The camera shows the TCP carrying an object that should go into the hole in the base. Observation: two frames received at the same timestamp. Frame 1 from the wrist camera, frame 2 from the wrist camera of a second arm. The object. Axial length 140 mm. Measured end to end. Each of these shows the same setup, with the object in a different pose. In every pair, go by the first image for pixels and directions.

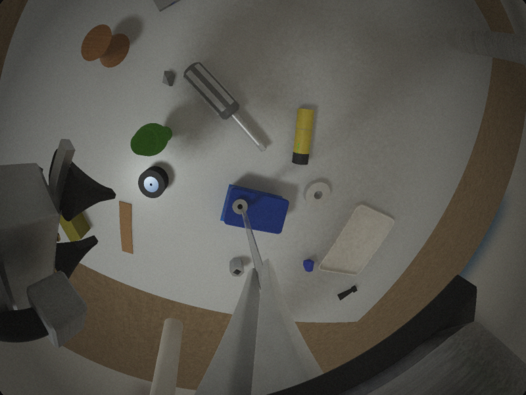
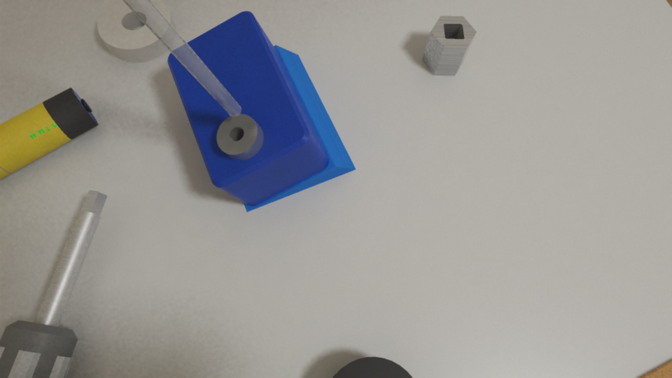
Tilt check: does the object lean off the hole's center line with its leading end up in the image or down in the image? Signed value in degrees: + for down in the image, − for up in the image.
-2

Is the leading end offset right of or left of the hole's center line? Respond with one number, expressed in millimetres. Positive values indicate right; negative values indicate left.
3.5

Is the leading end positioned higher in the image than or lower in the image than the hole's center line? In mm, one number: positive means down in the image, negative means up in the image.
5.9

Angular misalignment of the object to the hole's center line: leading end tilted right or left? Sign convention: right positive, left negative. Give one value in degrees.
4

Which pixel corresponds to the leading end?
[244, 213]

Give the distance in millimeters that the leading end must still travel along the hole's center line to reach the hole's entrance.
7.6 mm

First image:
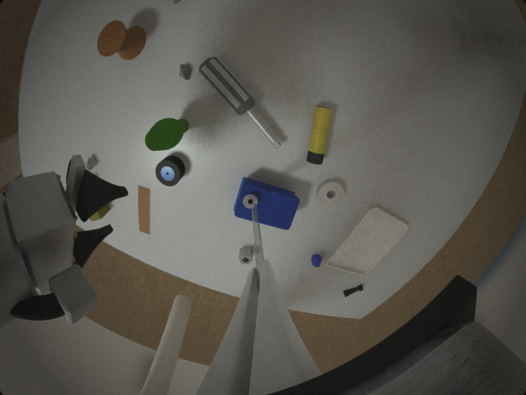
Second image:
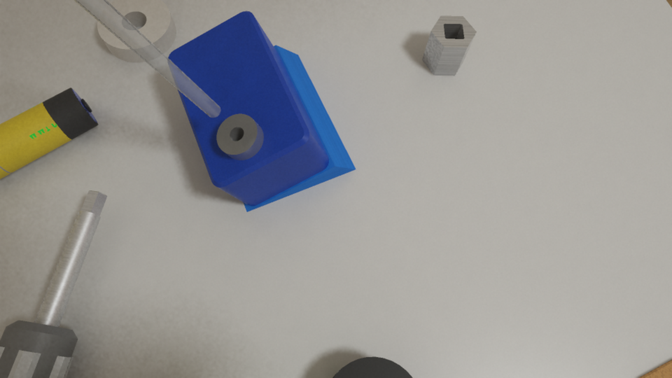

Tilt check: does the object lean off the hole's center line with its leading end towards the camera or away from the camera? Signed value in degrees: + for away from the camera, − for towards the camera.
0

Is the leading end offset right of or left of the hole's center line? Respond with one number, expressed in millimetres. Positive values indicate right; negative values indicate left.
3.4

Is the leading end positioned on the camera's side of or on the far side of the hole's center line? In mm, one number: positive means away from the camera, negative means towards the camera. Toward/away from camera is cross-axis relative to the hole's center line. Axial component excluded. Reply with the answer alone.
1.0

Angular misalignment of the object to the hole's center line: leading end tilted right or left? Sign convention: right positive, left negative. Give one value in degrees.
1

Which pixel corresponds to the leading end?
[253, 205]

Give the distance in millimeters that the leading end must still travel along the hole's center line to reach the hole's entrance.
15.5 mm

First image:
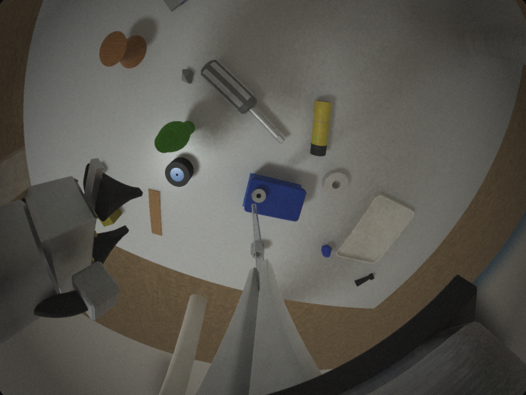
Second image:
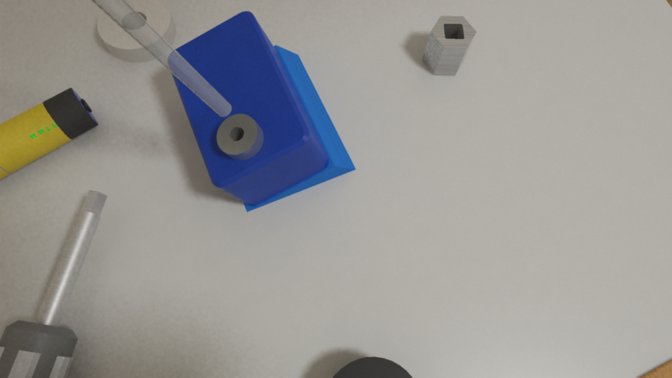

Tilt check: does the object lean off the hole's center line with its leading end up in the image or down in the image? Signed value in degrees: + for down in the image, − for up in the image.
0

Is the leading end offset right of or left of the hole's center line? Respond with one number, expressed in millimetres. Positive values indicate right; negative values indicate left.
-6.9

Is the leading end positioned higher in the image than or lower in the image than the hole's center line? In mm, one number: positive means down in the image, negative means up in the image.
4.6

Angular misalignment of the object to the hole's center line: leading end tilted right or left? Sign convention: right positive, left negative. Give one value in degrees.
0

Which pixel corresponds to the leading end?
[253, 205]

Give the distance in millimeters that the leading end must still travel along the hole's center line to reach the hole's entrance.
25.9 mm

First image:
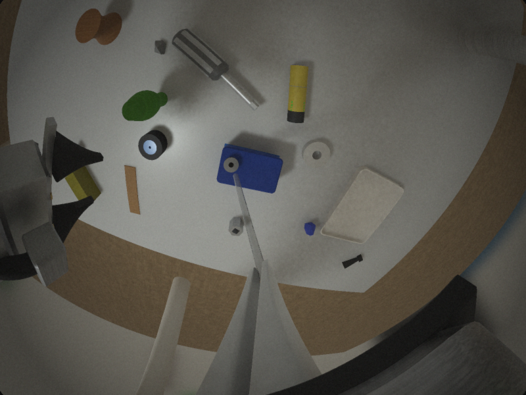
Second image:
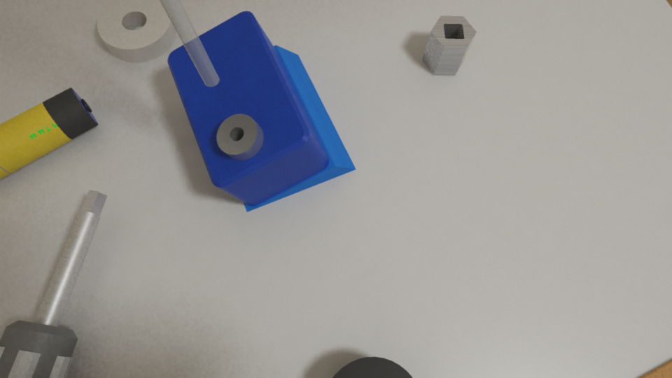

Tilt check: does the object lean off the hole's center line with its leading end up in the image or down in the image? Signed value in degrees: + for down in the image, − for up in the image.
-13

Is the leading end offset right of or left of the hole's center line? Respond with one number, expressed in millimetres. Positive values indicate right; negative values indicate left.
5.5

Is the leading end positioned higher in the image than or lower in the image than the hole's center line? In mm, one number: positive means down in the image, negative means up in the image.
7.4

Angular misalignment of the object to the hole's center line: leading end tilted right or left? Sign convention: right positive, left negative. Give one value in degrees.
-7

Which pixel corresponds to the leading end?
[235, 175]

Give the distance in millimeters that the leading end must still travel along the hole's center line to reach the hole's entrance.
26.0 mm
